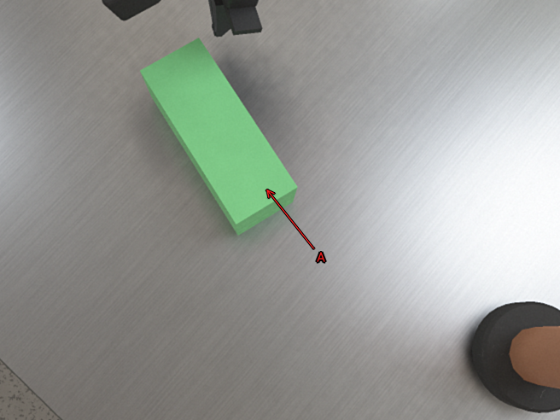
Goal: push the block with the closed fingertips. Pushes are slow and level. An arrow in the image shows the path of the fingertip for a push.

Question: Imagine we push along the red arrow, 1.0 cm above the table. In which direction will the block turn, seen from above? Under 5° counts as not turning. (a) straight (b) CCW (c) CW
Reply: a
